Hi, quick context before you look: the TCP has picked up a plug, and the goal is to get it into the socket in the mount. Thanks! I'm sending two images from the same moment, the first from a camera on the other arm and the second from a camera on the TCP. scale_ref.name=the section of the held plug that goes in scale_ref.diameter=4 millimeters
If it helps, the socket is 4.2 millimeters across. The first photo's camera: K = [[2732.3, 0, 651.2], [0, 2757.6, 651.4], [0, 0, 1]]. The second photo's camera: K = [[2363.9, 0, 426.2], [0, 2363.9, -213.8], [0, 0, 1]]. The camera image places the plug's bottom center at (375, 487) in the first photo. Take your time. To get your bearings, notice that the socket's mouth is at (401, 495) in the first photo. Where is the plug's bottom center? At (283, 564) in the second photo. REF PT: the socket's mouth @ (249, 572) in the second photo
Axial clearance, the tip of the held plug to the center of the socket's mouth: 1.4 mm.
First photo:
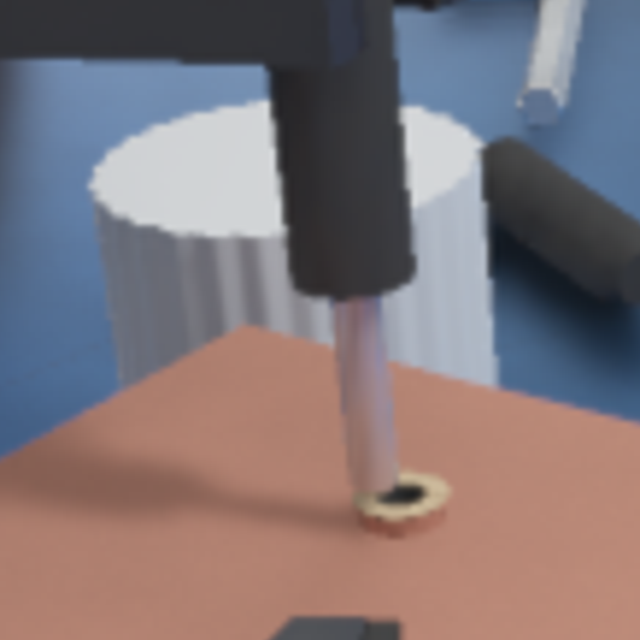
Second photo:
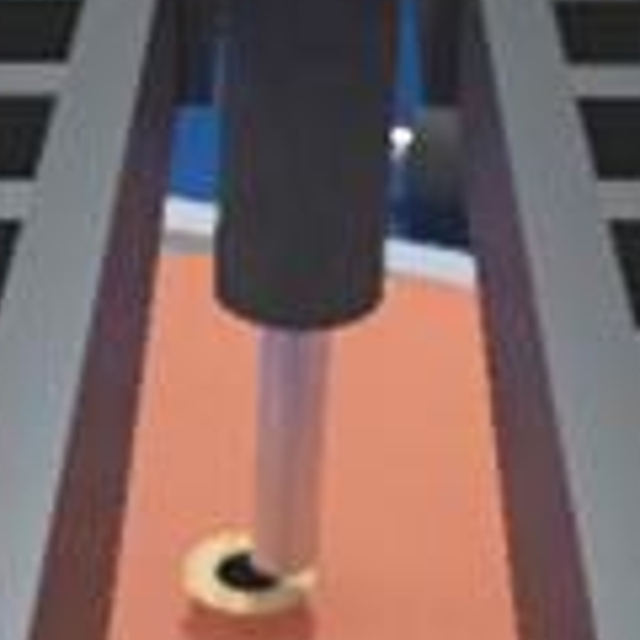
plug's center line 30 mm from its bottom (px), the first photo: (337, 123)
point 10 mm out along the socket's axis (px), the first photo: (389, 380)
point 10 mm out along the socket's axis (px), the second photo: (256, 423)
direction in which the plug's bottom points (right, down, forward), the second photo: [-0.06, 0.96, 0.29]
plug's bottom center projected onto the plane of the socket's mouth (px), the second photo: (282, 585)
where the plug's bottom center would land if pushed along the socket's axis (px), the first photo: (376, 503)
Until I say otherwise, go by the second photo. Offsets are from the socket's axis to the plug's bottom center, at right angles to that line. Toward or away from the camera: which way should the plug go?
Away from the camera
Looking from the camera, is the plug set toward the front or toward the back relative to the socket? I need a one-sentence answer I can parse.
It is set toward the front.
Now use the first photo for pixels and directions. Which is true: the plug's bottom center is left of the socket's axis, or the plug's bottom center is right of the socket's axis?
left
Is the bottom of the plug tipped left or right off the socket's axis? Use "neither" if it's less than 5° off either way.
neither
